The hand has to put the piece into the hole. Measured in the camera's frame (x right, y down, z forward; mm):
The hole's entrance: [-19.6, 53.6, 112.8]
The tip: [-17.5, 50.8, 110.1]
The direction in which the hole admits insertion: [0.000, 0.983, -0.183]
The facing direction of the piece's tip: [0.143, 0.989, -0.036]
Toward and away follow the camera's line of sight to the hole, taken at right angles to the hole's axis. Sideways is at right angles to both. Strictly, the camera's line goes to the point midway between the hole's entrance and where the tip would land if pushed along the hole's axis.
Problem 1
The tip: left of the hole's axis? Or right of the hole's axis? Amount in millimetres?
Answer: 1.6 mm right
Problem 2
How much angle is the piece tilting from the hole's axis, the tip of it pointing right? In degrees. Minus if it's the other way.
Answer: 9.4
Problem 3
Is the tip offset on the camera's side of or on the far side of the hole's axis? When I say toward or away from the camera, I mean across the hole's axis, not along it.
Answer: camera's side
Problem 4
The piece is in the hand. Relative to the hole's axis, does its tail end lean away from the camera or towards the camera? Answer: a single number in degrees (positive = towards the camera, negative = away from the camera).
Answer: 7.1
